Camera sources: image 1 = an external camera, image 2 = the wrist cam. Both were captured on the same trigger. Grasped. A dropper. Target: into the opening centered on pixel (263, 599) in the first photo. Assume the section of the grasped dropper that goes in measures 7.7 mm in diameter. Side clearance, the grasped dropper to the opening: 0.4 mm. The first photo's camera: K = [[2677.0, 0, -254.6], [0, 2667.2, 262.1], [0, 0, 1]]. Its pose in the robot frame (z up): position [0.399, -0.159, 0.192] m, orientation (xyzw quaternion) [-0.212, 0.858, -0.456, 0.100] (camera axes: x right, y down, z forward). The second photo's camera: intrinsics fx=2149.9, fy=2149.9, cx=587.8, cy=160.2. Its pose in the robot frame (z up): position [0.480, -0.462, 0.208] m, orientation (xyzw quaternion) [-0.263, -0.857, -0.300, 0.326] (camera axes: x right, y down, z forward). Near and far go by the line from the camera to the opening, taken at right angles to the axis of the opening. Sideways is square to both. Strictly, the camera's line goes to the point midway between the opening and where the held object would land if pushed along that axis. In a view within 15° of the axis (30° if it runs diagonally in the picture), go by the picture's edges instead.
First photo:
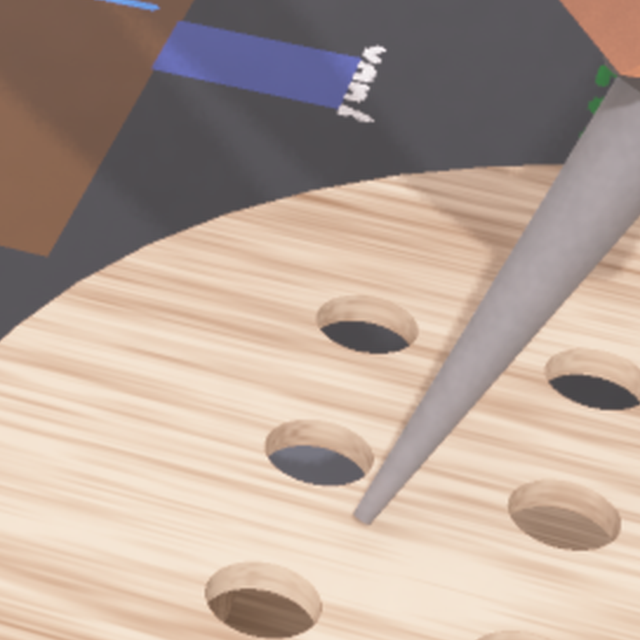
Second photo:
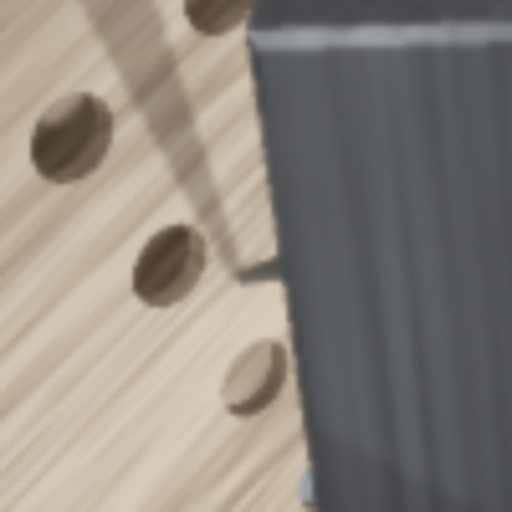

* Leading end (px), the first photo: (361, 518)
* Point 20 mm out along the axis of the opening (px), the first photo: (301, 381)
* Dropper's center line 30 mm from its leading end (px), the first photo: (598, 194)
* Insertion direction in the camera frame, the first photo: [-0.02, 0.83, 0.56]
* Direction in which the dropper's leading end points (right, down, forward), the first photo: [-0.51, 0.81, 0.28]
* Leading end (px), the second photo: (243, 278)
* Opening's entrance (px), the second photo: (255, 378)
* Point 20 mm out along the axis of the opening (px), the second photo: (388, 464)
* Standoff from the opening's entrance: 1 mm
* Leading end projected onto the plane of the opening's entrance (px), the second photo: (239, 275)
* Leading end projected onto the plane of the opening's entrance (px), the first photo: (360, 524)

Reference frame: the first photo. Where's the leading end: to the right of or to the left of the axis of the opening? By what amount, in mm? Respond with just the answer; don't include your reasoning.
Right, 6 mm

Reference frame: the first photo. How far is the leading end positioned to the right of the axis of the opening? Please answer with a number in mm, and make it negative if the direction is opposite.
6

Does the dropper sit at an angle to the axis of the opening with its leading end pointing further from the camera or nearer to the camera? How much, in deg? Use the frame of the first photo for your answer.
Nearer, 22.8°

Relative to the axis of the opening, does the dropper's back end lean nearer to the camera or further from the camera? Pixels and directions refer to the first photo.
Further

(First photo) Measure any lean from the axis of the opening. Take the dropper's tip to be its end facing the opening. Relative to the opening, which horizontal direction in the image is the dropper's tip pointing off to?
Left

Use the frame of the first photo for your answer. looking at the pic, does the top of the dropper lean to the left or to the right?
right

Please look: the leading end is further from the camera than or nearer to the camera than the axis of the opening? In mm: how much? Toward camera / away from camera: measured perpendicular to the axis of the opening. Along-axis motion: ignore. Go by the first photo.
Further, 11 mm

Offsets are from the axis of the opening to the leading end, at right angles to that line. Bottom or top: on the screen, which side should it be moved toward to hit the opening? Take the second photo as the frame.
bottom

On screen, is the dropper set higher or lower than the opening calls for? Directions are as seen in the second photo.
higher
